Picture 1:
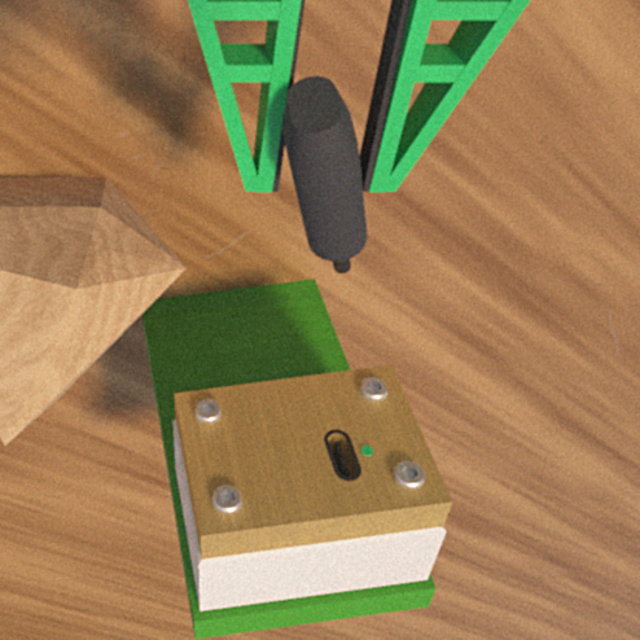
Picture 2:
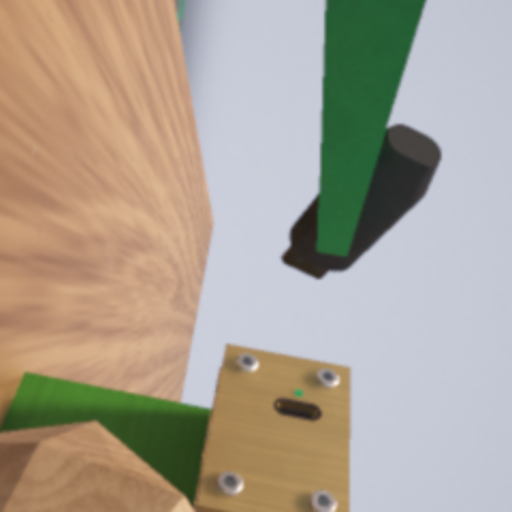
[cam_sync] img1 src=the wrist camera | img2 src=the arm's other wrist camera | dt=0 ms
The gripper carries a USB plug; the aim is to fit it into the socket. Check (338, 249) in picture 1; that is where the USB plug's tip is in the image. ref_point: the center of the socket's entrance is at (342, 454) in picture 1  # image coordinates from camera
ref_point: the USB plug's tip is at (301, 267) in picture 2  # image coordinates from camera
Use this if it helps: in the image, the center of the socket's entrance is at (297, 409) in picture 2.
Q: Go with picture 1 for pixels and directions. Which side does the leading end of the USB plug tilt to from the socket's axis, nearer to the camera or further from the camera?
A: Further
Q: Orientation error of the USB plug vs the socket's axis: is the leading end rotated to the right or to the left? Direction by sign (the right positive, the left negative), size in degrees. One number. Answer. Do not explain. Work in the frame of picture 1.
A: +7
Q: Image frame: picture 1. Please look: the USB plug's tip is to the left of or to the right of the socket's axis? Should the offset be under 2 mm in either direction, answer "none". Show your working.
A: Leading end at (338, 249), socket at (342, 454)
Gap along the axis ≈ 43.2 mm
Pushed straight in, it lands at (314, 421)
Its miss has a component of 33.5 px to the left
Scale that way ≈ 5.81 px/mm
Offset = 33.5 / 5.81 = 5.8 mm
Answer: Left
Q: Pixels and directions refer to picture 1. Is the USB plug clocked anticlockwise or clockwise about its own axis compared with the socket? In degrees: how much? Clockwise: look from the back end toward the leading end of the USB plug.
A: 6° clockwise
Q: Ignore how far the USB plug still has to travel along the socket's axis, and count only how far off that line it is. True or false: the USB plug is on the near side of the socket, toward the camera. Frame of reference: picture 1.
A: False
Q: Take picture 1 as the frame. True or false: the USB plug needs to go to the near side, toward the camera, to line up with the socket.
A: True
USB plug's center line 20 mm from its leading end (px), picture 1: (325, 175)
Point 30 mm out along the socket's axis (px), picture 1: (363, 344)
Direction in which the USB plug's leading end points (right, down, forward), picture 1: [0.30, 0.47, 0.83]
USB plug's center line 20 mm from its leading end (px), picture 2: (359, 204)
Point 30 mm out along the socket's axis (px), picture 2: (328, 314)
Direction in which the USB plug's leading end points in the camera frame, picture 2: [-0.27, 0.45, 0.85]
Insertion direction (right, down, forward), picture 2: [-0.07, 0.72, 0.69]
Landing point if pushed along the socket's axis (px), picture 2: (262, 413)
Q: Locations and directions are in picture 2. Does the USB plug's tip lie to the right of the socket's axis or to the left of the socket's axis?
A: Left
